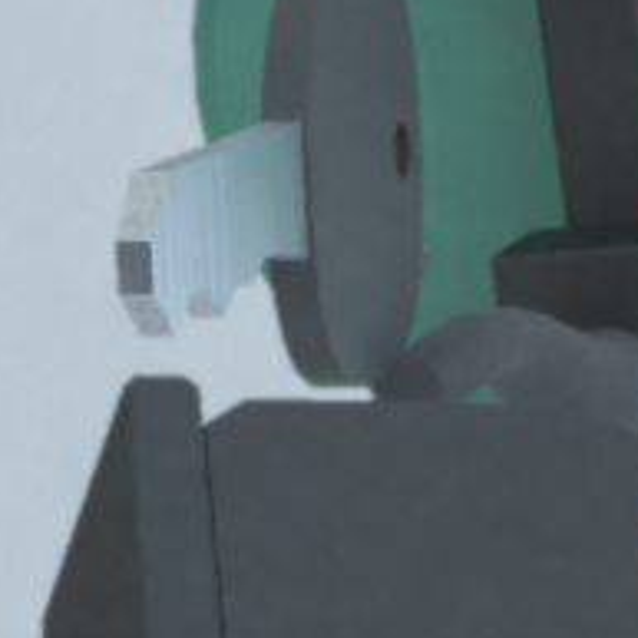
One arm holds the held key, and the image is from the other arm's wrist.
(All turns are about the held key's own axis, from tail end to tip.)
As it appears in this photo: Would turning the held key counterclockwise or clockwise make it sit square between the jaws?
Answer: Counterclockwise
